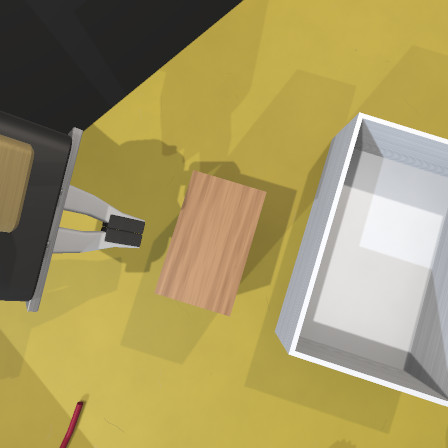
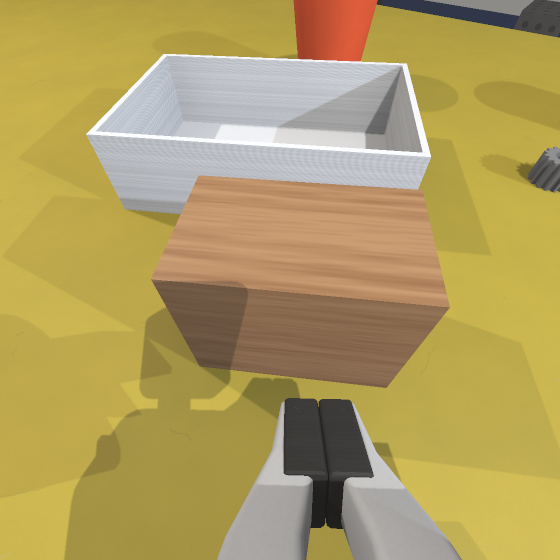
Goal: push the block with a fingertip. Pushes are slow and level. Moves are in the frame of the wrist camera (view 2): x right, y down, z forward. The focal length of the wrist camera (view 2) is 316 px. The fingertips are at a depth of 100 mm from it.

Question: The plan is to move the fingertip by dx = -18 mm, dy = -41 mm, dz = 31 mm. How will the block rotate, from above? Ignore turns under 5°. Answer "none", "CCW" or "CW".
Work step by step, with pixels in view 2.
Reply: The push goes from (317, 420) to (264, 289).
In view 2, it goes mostly up.
The center of mass is at (298, 288). Projected to the push's height, it's at (299, 270).
The push's line passes left of the center of mass.
Pushing up, left of the center of mass, turns it clockwise.
Answer: CW

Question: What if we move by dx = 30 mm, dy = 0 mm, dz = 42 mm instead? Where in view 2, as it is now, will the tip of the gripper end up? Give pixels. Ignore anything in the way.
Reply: (373, 379)

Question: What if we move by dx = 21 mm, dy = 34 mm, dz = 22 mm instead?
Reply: (364, 484)

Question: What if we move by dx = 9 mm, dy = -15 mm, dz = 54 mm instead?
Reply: (323, 341)

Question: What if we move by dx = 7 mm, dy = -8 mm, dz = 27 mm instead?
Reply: (327, 370)

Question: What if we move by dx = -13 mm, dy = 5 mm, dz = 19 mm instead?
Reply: (275, 412)

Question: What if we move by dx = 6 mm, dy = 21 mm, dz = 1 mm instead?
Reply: (336, 486)

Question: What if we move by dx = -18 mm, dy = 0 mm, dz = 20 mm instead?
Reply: (262, 397)
